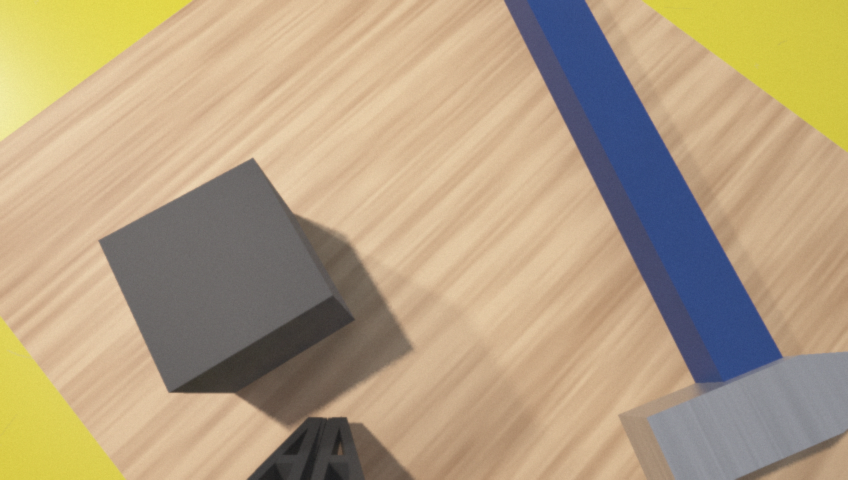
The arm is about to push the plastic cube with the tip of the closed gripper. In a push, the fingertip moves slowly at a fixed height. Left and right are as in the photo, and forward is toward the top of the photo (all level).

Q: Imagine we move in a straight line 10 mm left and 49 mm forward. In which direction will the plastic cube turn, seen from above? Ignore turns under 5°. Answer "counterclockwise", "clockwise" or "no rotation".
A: counterclockwise

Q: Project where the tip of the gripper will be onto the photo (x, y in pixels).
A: [306, 275]

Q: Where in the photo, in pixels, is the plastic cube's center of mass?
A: [242, 285]

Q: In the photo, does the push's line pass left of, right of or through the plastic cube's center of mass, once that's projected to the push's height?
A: Right of it

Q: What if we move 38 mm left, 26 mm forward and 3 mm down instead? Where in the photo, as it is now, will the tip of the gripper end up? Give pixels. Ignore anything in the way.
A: [221, 340]

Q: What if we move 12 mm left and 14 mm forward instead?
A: [293, 378]

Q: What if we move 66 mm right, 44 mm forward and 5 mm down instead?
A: [523, 290]
